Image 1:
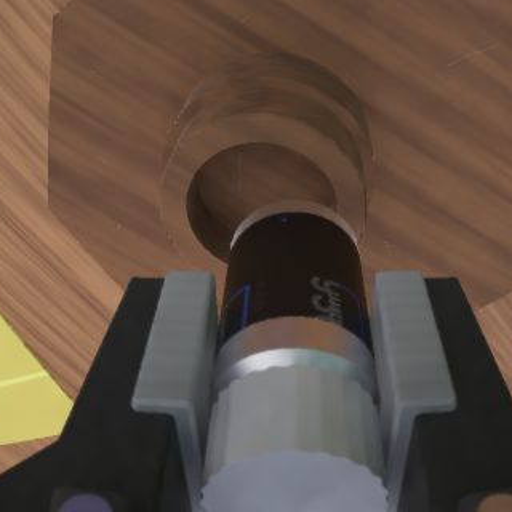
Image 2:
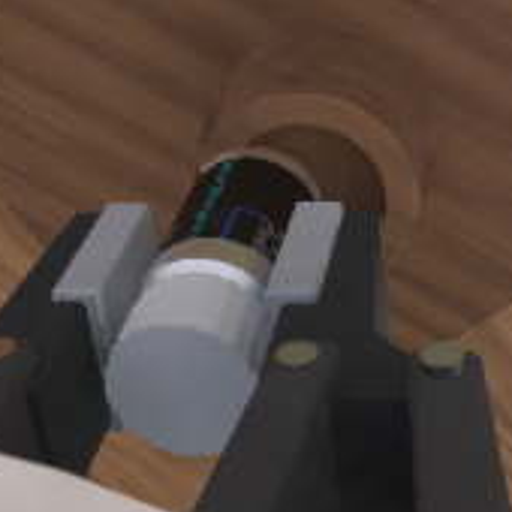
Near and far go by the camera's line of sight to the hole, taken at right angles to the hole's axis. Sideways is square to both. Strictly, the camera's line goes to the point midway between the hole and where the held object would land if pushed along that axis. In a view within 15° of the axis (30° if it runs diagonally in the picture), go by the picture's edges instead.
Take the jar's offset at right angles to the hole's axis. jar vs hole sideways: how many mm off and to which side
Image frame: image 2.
6 mm, left

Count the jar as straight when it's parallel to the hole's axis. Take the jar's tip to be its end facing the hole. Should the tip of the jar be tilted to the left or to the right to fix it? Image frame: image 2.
The tip should be tilted to the left.

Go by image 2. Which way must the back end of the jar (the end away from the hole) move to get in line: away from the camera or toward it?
Toward it

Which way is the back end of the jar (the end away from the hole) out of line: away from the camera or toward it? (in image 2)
Away from the camera

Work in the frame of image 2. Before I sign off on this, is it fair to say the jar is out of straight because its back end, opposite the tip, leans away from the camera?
Yes

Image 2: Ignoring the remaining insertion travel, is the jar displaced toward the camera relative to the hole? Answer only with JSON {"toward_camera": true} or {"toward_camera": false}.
{"toward_camera": true}
